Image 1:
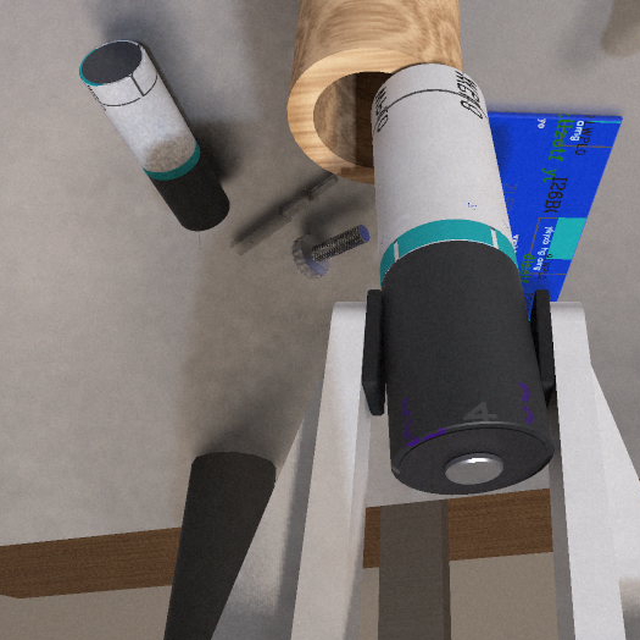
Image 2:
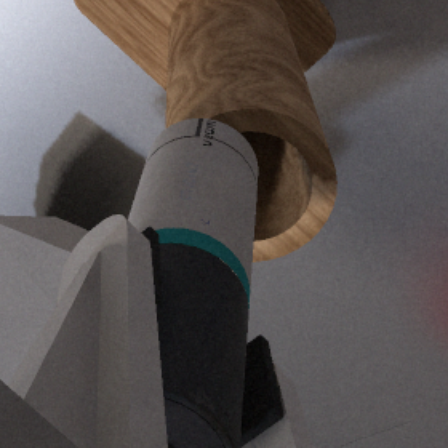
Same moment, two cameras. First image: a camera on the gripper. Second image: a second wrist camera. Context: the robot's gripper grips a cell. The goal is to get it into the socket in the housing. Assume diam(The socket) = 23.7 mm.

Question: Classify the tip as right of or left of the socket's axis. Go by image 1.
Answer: right
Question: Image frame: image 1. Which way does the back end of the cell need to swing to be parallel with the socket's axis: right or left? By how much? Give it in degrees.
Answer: 4° left
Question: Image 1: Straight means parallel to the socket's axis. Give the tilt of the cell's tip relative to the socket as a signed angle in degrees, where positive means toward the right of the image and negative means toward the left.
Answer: -4°
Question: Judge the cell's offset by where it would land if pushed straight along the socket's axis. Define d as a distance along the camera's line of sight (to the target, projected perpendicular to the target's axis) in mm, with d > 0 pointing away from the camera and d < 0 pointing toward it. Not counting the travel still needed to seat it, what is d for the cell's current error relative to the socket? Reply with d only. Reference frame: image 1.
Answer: -4
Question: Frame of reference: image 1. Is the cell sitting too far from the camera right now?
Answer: No
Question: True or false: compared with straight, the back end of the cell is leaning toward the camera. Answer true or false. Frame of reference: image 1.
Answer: true
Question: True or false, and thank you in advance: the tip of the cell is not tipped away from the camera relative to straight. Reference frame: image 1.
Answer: False
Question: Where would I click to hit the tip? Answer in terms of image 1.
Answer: [428, 114]
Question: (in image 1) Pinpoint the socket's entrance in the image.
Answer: [377, 123]
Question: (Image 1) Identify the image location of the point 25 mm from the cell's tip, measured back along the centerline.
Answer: [441, 211]
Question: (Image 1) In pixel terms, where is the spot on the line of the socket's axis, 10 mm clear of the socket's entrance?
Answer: [375, 163]
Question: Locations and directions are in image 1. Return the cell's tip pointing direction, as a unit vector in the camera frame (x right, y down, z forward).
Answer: [-0.11, -0.82, 0.56]
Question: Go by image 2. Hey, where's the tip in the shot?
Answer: [202, 168]
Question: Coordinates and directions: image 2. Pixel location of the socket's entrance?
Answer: [250, 187]
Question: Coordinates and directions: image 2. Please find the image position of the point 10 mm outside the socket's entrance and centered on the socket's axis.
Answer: [254, 215]
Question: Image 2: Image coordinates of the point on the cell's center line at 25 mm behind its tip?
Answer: [188, 243]
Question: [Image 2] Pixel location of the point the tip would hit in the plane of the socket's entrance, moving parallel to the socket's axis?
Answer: [202, 163]
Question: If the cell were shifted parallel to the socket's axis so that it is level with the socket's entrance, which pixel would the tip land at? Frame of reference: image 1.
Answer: [428, 107]
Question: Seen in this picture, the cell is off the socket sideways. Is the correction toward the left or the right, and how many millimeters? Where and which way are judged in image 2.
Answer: Toward the right, 9 mm
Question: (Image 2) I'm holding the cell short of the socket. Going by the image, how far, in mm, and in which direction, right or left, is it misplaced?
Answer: 9 mm, left
